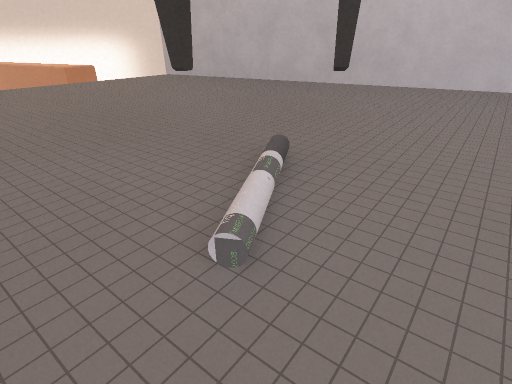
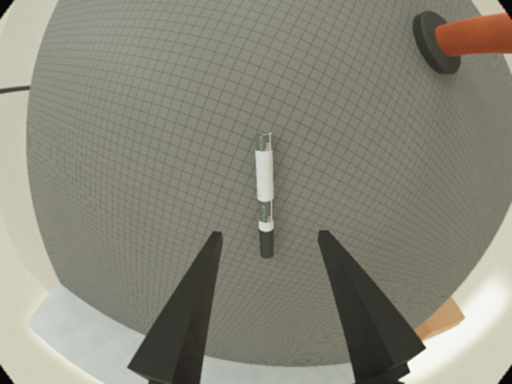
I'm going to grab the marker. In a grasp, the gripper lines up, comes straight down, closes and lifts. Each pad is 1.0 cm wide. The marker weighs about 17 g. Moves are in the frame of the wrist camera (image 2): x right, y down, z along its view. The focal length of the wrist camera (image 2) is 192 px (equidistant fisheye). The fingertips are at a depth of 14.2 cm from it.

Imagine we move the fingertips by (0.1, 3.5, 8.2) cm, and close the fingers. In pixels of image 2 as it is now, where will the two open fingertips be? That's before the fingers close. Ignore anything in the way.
(235, 249) and (296, 248)

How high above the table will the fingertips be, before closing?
0.6 cm

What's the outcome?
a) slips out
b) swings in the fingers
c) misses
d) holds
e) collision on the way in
d

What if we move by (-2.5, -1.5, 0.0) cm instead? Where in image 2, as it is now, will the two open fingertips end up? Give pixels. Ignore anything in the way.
(191, 215) and (287, 216)

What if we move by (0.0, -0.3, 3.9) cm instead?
(229, 223) and (305, 222)
